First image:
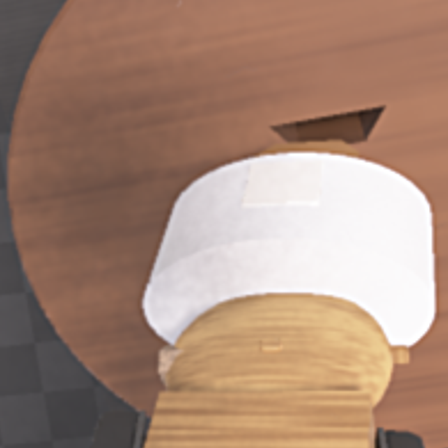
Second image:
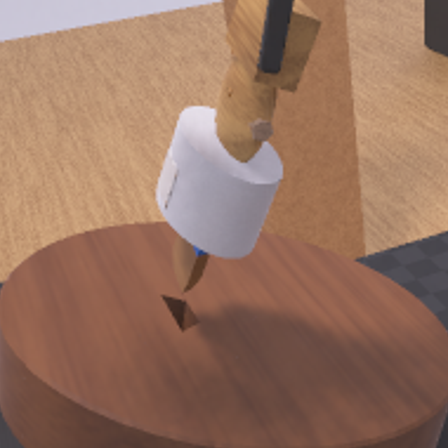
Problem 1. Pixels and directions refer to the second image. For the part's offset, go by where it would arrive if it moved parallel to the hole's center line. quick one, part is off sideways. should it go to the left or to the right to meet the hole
to the right
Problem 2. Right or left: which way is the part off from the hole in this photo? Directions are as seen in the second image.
It's off to the left.
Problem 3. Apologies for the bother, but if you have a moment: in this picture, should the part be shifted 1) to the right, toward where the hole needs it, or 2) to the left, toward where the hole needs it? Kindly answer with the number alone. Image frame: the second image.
1
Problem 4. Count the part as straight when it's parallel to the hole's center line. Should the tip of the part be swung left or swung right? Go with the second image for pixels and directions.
It should be swung right.
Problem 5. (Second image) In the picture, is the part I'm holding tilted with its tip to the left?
Yes
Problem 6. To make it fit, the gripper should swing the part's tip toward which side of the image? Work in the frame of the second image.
Right
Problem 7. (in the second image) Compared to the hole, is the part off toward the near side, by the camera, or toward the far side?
Toward the near side, 5 mm.
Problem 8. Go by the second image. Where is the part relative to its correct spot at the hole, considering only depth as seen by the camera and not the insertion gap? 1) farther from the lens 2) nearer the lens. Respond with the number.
2
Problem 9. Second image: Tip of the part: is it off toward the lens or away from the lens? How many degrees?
Away from the lens, 6°
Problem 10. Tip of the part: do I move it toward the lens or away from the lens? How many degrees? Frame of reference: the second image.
Toward the lens, 6°
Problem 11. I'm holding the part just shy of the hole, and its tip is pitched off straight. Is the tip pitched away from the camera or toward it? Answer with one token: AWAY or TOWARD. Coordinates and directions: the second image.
AWAY
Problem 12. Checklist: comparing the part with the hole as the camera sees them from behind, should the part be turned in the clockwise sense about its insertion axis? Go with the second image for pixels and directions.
No
